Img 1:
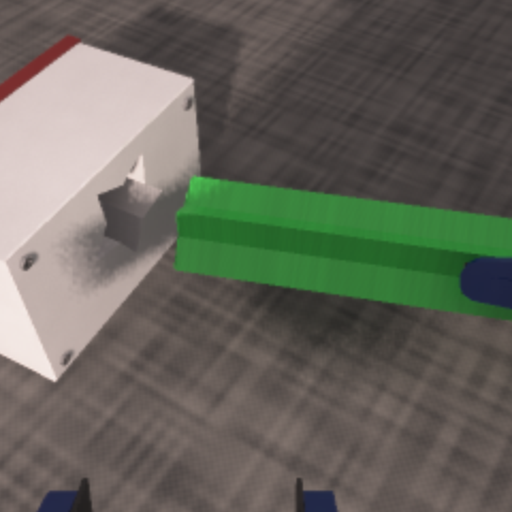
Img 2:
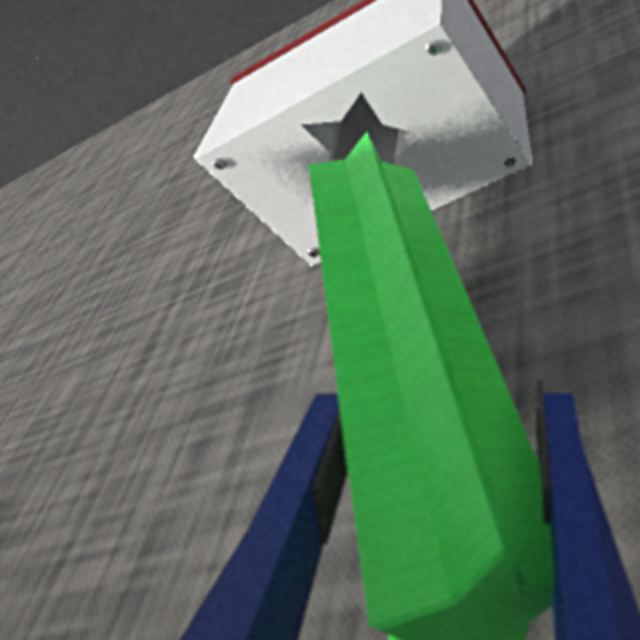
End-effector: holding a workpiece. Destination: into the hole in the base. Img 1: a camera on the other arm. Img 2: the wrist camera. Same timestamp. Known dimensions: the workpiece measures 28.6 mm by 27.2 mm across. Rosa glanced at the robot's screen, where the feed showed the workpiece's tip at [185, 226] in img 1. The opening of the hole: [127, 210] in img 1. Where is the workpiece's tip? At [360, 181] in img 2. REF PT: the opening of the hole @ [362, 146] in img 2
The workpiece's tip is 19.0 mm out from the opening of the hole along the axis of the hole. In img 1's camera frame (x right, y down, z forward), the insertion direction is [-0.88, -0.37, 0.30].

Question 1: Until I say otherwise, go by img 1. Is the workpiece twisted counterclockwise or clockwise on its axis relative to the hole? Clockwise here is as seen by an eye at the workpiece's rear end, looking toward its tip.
clockwise
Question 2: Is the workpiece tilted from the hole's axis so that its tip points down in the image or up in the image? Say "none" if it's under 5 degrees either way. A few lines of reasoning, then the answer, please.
Tip at [185, 226]
50 mm back along its center line: [352, 250]
If it were straight, that would be at [339, 287]
The difference has a component of 40.6 px up in the image
At about 3.56 px/mm, that's 40.6 / 3.56 = 11.4 mm
Its rear end leans asin(11.4 / 50) = 13° that way, so its tip points down in the image
Answer: down
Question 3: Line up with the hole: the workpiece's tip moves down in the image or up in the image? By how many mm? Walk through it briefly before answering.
Tip at [185, 226], hole at [127, 210]
Gap along the axis ≈ 19.0 mm
Pushed straight in, it lands at [132, 205]
Its miss has a component of 6.4 px up in the image
Scale that way ≈ 3.28 px/mm
Offset = 6.4 / 3.28 = 2.0 mm
Answer: 2.0 mm down
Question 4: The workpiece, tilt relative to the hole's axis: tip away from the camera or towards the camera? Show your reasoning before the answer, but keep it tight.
If it were straight, the workpiece would be seen about 65° from end-on
It's seen about 76° from end-on
Its rear end leans 76 - 65 = 11° away from the camera, so its tip points towards the camera
Answer: towards
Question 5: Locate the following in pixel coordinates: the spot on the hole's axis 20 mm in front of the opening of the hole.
[183, 233]
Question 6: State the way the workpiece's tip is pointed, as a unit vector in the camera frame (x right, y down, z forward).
[-0.98, -0.15, 0.12]
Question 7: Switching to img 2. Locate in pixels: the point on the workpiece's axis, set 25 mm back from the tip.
[373, 228]
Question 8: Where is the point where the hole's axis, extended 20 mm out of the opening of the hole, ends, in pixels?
[353, 187]
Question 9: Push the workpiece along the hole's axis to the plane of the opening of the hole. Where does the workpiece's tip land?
[368, 142]
